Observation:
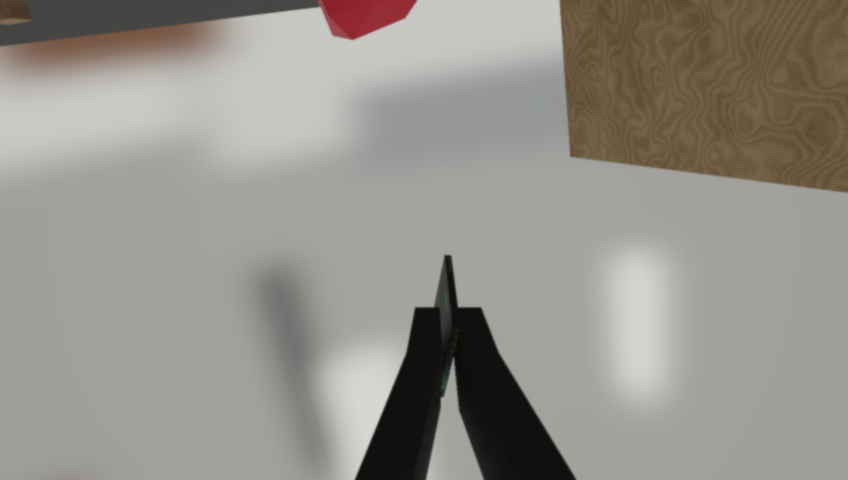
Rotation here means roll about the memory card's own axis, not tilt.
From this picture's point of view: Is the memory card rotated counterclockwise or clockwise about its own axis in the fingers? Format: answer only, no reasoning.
clockwise
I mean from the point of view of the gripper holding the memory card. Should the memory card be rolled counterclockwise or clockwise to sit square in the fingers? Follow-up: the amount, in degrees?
8° counterclockwise
